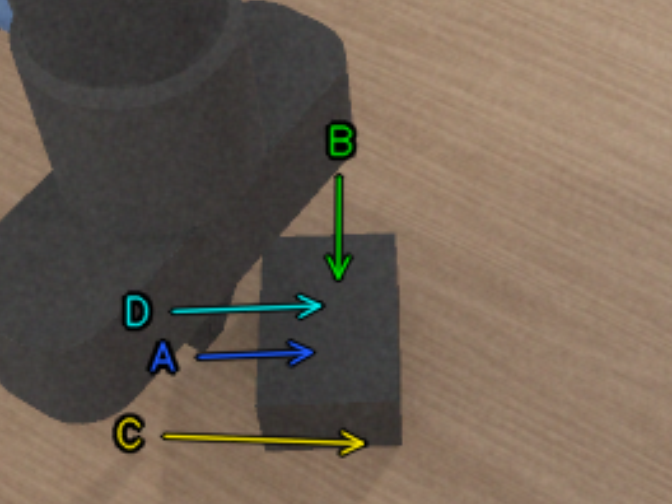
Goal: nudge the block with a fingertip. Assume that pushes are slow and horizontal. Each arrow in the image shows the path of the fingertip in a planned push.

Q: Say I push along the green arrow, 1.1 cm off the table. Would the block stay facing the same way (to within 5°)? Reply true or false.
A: true
